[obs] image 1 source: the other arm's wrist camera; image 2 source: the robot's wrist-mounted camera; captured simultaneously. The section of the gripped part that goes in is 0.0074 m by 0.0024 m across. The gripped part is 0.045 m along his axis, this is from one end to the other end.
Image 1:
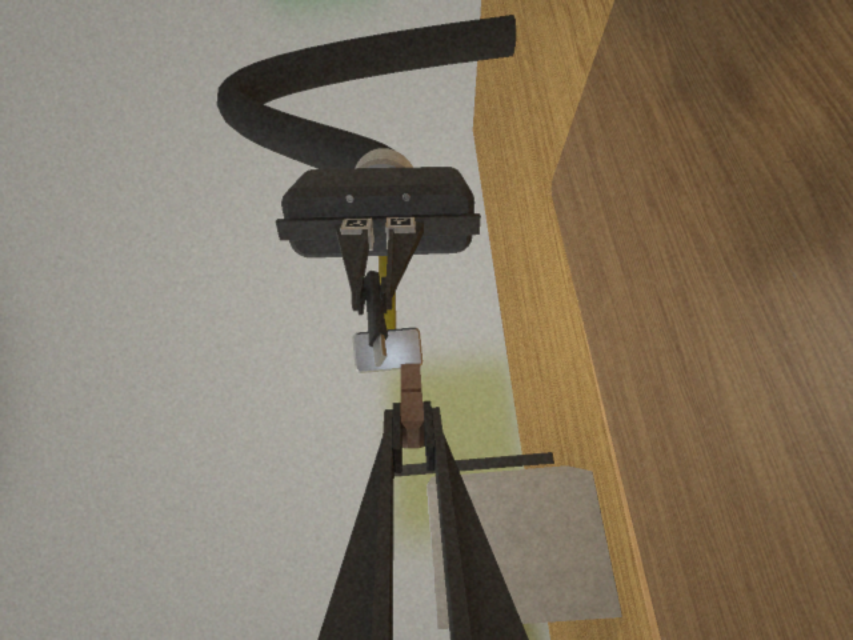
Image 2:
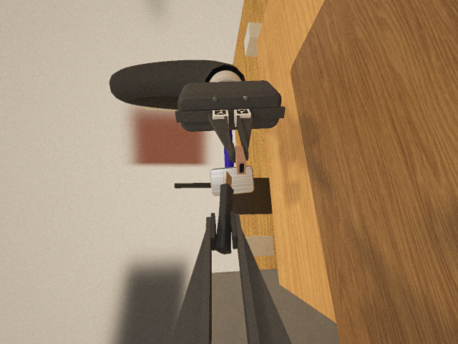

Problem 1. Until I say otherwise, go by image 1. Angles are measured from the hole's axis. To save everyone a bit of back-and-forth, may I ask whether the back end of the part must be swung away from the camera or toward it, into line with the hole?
Away
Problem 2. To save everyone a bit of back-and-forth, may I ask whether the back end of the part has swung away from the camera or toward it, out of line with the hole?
Toward
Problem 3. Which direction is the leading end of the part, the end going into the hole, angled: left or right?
right
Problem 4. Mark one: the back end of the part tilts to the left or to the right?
left
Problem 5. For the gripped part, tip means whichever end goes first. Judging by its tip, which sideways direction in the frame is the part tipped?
Right
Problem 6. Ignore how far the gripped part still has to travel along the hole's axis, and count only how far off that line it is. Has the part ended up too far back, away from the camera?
Yes
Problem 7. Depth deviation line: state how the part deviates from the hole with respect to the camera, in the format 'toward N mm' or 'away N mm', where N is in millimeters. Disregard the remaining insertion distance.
away 9.2 mm
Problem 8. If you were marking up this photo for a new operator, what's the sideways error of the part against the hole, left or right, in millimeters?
Left, 10.2 mm
